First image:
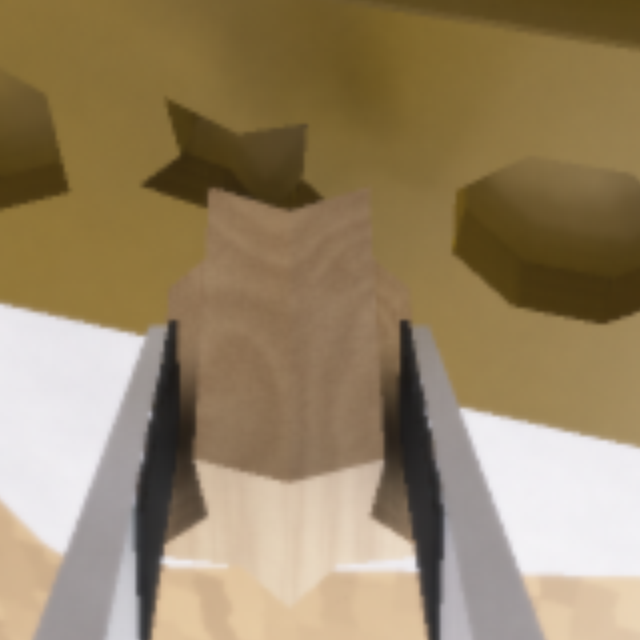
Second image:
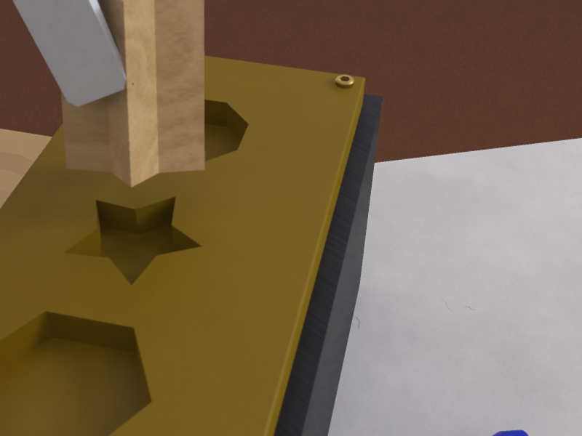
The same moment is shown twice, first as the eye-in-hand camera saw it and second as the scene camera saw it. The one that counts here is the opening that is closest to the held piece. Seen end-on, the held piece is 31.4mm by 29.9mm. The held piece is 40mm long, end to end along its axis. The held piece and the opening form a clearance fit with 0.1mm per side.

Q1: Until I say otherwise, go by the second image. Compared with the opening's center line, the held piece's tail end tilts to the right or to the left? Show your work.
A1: Leading end at (138, 161)
30 mm back along its center line: (133, 34)
If it were straight, that would be at (125, 49)
The difference has a component of 9.9 px to the right
At about 4.68 px/mm, that's 9.9 / 4.68 = 2.1 mm
Its tail end leans asin(2.1 / 30) = 4° that way, so its leading end points to the left
Answer: right
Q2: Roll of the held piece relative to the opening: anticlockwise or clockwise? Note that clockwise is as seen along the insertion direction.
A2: clockwise
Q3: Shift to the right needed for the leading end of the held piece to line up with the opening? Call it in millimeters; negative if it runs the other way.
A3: -2.9
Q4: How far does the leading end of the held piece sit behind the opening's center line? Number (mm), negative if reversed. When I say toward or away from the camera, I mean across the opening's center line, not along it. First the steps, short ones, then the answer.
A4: The second image: leading end at (138, 161), opening at (134, 234)
The first image: leading end at (289, 261), opening at (242, 181)
Let g be the gap along the axis, d the offset away from the second image's camera, and s the offset to the right in the second image
s ≈ 2.9 mm
In the second image it looks 17.0 mm out along the axis: 0.74 g + 0.67 d - 0.01 s = 17.0
In the first image it looks 7.0 mm out along the axis: 0.78 g - 0.44 d + 0.45 s = 7.0
Solving: g = 13.3 mm, d = 10.7 mm
Answer: +10.7
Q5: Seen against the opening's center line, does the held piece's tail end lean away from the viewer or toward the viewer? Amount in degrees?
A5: 17° away
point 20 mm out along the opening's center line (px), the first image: (193, 291)
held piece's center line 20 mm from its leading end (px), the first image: (289, 385)
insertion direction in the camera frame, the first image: [0.29, -0.72, 0.63]
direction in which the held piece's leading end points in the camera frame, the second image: [-0.04, 0.91, 0.40]
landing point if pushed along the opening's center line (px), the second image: (142, 204)
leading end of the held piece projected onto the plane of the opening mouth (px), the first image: (318, 187)
